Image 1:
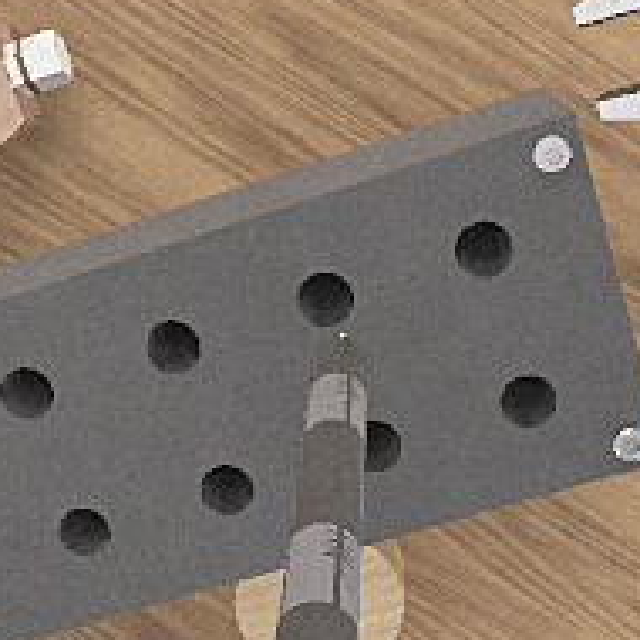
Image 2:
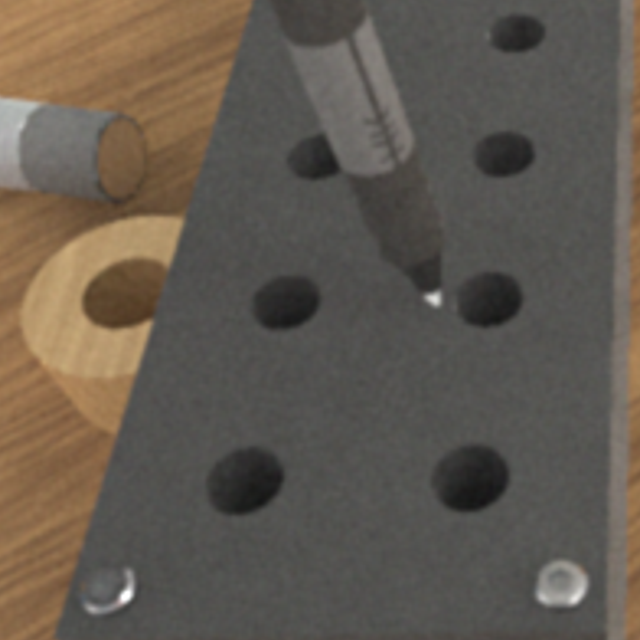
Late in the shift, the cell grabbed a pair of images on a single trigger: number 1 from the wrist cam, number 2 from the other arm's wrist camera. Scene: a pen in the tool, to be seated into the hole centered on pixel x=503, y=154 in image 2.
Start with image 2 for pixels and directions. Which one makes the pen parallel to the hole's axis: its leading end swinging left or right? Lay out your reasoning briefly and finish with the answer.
Leading end at [436, 303]
30 mm back along its center line: [373, 144]
If it were straight, that would be at [391, 147]
The difference has a component of 17.3 px left
At about 8.45 px/mm, that's 17.3 / 8.45 = 2.0 mm
Its tail end leans asin(2.0 / 30) = 4° that way, so its leading end points right
Answer: left

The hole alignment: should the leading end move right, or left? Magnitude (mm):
14.6 mm right

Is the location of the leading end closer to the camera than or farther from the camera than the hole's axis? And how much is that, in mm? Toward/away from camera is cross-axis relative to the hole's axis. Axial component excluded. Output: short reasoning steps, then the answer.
Image 2: leading end at [436, 303], hole at [503, 154]
Image 1: leading end at [342, 337], hole at [173, 347]
Let g be the gap along the axis, d the offset away from image 2's camera, and s the offset to the right in image 2
s ≈ -14.6 mm
In image 2 it looks -18.9 mm out along the axis: 0.72 g + 0.69 d + 0.04 s = -18.9
In image 1 it looks -16.3 mm out along the axis: 0.31 g + 0.84 d - 0.44 s = -16.3
Solving: g = 0.8 mm, d = -27.3 mm
Answer: 27.3 mm closer
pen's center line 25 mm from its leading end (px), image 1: [337, 389]
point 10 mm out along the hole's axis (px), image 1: [164, 363]
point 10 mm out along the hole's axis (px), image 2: [495, 105]
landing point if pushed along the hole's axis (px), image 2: [436, 304]
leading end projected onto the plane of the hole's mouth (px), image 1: [342, 337]

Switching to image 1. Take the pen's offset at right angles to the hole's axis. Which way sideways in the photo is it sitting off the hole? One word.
right

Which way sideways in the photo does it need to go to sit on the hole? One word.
left
